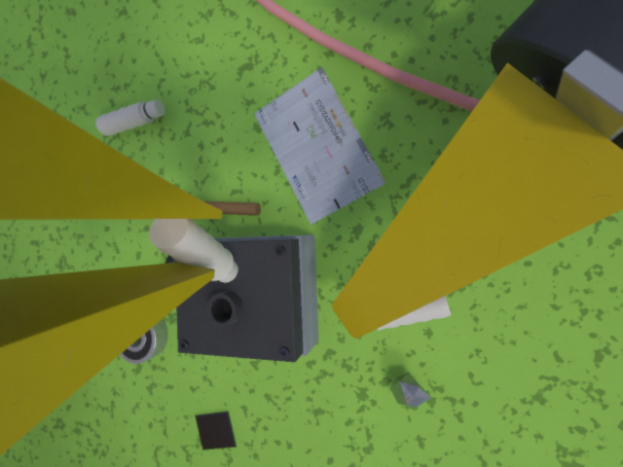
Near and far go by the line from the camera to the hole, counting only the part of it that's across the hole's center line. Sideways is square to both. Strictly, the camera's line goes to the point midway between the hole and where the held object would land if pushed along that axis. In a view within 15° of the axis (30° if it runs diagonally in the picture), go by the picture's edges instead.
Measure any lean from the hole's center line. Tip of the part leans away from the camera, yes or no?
Yes
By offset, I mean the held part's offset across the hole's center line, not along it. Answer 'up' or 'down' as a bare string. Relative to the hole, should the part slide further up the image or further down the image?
down
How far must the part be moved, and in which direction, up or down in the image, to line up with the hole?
18 mm down
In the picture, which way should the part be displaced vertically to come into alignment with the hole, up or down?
Down
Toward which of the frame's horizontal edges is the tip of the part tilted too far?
Toward the bottom edge
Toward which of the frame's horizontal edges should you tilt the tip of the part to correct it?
Toward the top edge
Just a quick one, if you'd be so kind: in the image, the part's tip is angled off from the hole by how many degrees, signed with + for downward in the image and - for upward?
+20°
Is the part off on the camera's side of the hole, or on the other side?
the camera's side
